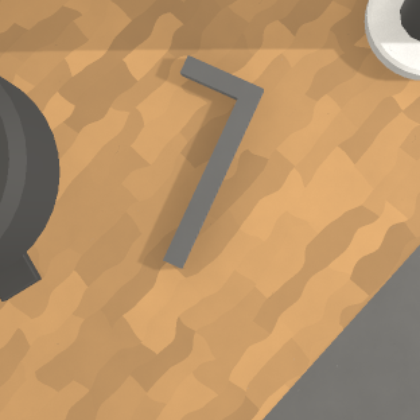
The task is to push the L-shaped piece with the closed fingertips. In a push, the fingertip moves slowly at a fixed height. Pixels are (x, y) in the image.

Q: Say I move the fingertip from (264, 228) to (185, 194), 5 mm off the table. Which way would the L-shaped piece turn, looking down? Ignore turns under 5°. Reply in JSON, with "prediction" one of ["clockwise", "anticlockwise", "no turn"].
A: {"prediction": "clockwise"}
